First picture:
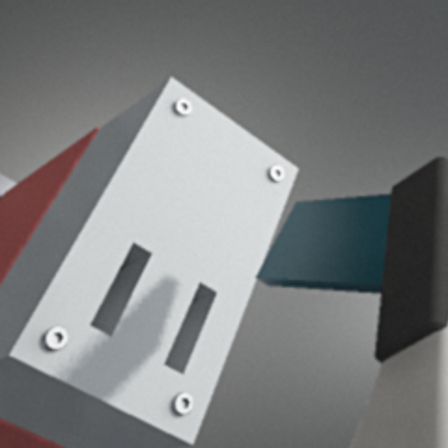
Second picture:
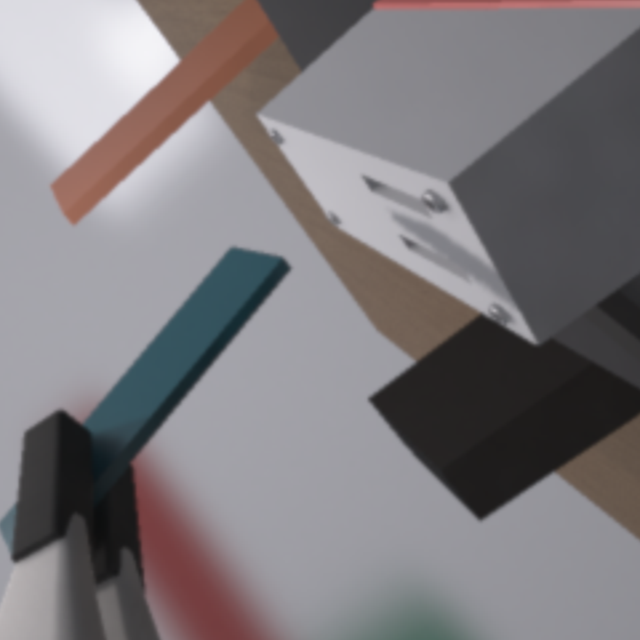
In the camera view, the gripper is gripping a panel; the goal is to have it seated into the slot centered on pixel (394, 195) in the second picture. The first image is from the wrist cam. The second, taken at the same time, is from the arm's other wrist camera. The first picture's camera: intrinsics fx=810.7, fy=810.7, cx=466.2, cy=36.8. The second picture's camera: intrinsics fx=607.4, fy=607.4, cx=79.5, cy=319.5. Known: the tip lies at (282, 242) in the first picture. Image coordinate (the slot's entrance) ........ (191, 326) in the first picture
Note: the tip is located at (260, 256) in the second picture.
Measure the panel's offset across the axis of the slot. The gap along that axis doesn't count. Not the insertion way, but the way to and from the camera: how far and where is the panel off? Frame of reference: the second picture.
10.5 mm too far from the camera
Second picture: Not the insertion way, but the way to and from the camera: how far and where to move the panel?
10.5 mm closer to the camera
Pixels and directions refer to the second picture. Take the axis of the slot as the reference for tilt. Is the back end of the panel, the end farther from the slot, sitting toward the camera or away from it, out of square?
Toward the camera
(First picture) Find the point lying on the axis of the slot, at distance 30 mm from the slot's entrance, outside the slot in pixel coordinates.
(281, 292)
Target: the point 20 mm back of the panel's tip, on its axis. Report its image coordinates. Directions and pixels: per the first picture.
(334, 242)
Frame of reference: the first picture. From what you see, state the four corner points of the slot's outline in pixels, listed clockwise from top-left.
(199, 281), (217, 292), (183, 375), (163, 364)
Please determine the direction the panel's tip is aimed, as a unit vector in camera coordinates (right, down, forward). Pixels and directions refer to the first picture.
[-0.65, 0.19, 0.74]
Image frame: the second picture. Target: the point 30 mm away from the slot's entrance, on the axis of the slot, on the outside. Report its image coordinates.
(261, 304)
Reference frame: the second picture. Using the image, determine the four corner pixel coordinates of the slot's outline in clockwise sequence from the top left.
(359, 173), (421, 199), (433, 219), (371, 191)
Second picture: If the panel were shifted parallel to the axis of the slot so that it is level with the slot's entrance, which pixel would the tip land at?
(354, 177)
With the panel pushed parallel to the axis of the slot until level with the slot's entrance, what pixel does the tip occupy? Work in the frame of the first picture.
(216, 271)
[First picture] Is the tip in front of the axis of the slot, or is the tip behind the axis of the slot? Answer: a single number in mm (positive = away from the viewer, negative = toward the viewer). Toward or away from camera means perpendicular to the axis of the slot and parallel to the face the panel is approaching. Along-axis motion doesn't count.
9.5
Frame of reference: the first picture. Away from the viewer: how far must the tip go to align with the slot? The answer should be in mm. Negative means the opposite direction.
-9.5
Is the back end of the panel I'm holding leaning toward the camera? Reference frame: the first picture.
Yes.
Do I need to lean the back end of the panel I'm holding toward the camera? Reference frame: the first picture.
No.
